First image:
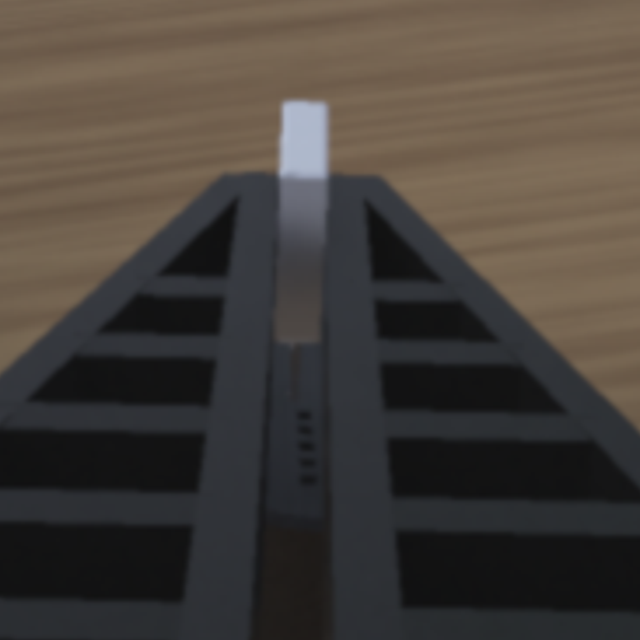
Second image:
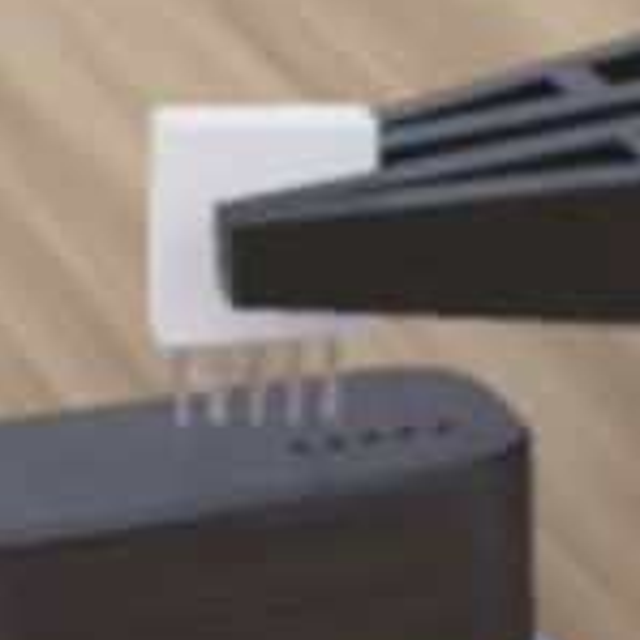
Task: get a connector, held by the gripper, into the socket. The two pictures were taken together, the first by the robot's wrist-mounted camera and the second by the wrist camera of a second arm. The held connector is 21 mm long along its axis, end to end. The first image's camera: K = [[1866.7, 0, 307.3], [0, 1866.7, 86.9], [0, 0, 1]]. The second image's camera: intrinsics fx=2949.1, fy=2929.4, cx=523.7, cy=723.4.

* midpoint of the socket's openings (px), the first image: [306, 445]
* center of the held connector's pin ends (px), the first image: [294, 365]
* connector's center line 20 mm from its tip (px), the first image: [304, 145]
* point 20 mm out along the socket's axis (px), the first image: [320, 209]
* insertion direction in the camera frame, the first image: [-0.05, 0.95, 0.31]
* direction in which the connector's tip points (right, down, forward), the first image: [-0.04, 0.92, 0.39]
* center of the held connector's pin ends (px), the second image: [255, 421]
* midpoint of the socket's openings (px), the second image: [372, 437]
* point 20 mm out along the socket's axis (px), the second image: [359, 151]
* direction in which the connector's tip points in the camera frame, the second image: [-0.07, 0.89, 0.45]
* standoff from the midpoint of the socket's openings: 3 mm
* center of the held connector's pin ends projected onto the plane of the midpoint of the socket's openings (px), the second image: [257, 459]
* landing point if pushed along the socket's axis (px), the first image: [293, 395]

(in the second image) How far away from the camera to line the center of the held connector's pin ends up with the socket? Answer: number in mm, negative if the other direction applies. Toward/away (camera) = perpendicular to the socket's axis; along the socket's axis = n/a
3

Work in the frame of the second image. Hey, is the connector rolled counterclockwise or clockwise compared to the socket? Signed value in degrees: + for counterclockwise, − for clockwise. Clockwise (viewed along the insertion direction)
-1.5

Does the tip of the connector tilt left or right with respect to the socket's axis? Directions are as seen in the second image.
left

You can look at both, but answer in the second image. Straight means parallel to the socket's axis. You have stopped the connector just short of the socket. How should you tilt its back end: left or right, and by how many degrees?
Left, 5.0°
